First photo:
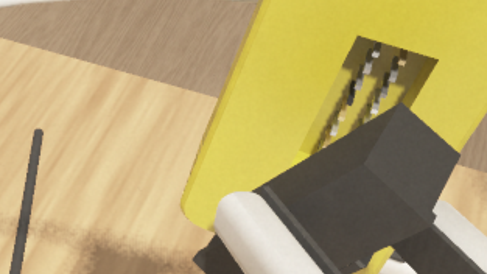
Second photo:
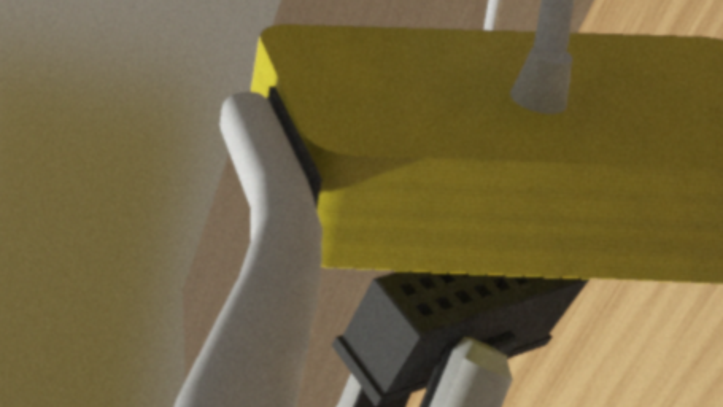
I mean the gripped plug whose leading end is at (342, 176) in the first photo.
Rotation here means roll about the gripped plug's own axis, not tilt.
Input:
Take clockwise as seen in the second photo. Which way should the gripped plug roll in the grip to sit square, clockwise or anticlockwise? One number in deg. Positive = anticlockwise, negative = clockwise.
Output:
-25
